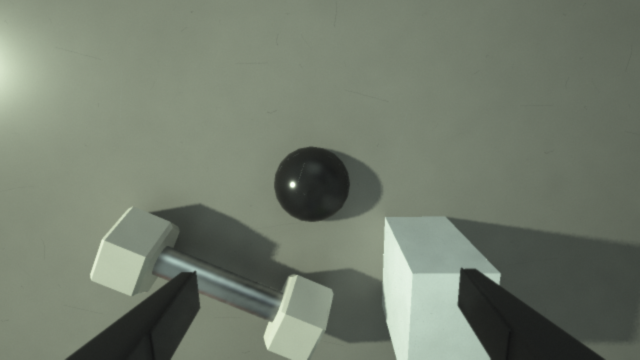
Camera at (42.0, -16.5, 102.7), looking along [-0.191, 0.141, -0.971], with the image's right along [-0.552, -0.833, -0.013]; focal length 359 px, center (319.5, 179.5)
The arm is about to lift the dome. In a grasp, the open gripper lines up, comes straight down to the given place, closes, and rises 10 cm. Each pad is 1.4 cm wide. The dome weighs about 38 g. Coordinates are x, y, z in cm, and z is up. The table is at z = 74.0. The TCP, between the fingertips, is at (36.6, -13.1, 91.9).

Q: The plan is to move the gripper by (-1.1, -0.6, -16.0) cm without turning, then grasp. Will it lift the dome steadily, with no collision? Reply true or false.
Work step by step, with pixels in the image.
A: Open fingertips: (284, 185) and (397, 184)
Their height above the table: 1.9 cm
Way in: a finger hits the dome at (283, 192).
Answer: false

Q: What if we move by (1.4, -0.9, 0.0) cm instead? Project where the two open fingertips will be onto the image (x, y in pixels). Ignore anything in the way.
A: (194, 243) and (463, 240)

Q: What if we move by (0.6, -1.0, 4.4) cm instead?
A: (149, 356) and (568, 353)

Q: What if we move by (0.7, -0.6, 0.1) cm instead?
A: (200, 265) and (466, 262)
